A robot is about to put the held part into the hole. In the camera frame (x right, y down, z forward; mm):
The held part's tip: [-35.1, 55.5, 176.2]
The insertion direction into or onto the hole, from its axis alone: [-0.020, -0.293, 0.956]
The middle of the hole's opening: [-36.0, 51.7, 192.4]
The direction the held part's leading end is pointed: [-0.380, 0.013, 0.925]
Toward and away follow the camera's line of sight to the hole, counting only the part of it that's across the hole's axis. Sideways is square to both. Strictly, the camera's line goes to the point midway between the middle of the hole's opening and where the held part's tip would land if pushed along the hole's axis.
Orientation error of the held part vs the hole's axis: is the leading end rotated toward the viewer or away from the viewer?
away

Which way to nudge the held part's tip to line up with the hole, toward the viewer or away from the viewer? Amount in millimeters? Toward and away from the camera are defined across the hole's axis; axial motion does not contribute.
1.2 mm away

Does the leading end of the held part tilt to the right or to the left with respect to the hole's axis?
left
